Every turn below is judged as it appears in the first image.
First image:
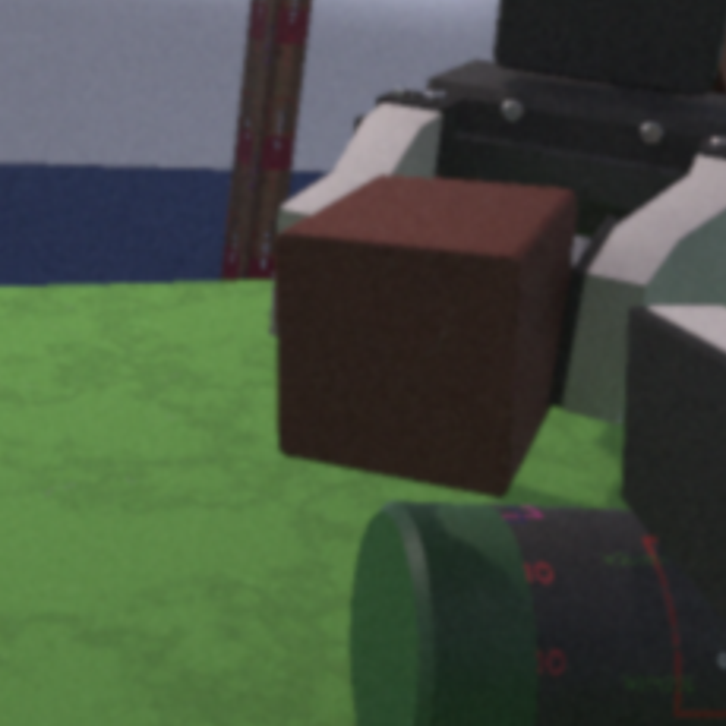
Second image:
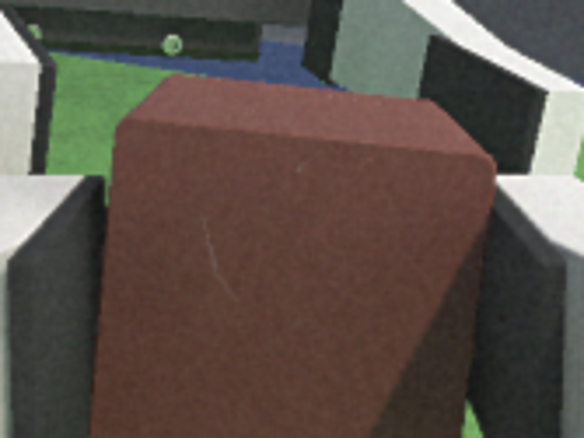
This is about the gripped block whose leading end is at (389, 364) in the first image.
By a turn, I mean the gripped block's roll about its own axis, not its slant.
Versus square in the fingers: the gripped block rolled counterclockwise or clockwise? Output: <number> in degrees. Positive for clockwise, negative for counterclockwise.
-6.0
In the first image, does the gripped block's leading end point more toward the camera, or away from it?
toward
